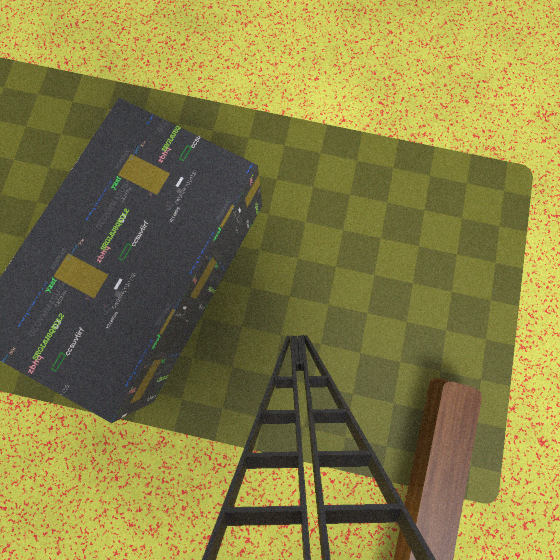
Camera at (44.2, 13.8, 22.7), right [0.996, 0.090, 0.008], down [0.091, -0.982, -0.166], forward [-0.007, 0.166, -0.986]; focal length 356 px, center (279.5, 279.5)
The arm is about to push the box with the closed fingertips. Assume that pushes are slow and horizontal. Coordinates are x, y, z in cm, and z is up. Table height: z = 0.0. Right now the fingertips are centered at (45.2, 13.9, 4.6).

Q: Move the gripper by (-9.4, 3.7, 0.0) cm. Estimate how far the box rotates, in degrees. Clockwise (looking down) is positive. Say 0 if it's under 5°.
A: 0
